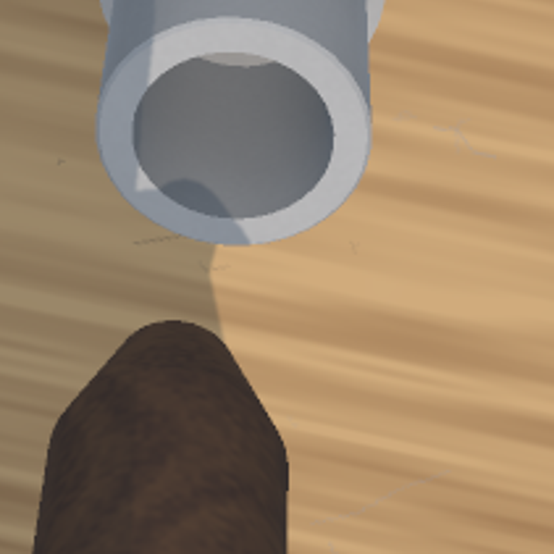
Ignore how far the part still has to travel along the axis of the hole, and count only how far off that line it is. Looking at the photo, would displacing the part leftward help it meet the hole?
No
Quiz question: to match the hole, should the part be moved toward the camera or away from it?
Toward it
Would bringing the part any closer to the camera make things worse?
No
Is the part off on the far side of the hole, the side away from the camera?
Yes
